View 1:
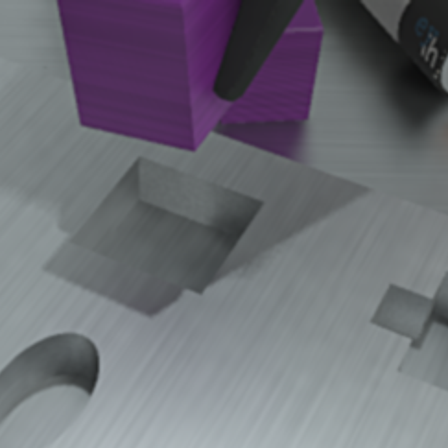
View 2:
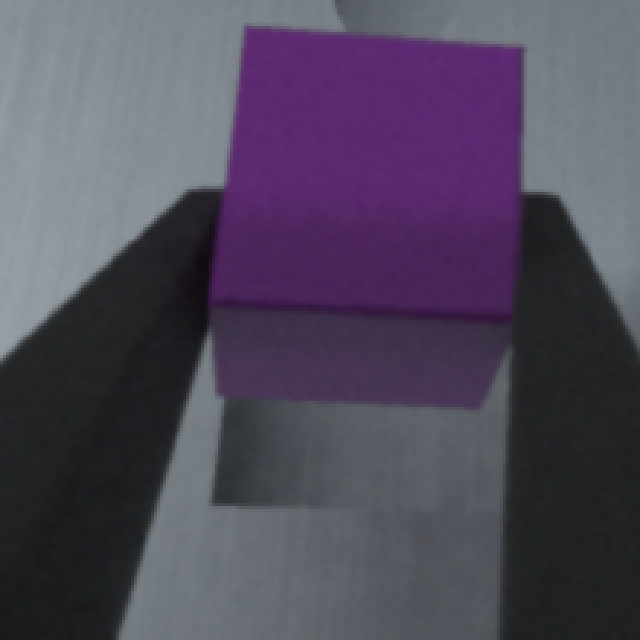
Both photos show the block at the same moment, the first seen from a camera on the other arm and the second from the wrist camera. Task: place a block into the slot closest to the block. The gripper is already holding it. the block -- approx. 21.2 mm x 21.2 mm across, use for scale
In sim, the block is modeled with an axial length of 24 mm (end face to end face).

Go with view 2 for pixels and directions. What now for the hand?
Swing the block's top 7° to the left and 3° further from the camera, pivoting on its leading end. Then slide it straight in.
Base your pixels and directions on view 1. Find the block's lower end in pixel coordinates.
[166, 105]
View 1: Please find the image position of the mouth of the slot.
[168, 221]
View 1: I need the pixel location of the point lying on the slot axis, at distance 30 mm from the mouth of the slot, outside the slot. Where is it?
[173, 83]
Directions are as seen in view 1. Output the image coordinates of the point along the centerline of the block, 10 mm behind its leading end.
[160, 49]
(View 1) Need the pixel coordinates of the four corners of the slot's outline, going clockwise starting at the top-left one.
[139, 156], [265, 202], [201, 295], [68, 241]
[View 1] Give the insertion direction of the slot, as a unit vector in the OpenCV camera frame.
[-0.02, 0.56, 0.83]
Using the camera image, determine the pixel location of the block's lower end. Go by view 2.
[359, 275]
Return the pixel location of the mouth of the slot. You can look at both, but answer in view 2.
[369, 358]
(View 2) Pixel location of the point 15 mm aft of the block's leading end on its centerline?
[369, 212]
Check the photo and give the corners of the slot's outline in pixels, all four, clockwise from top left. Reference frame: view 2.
[246, 219], [513, 224], [505, 512], [210, 506]
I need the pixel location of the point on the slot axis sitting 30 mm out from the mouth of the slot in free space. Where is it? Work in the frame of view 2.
[340, 255]
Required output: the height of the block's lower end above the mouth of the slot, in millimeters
25.4
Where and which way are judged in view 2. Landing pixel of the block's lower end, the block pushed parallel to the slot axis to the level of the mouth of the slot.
[381, 359]
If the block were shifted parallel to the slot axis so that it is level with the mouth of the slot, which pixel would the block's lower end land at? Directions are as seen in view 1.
[163, 219]
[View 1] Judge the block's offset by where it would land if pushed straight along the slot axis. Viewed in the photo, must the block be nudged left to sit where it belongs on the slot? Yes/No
No
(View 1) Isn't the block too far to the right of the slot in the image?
No
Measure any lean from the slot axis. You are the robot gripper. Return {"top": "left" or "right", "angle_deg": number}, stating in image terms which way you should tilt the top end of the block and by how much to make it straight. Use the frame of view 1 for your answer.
{"top": "right", "angle_deg": 7}
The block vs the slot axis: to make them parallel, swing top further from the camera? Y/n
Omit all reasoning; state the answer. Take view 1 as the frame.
No
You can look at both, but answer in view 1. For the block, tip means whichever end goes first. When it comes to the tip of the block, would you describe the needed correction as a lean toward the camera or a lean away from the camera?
Away
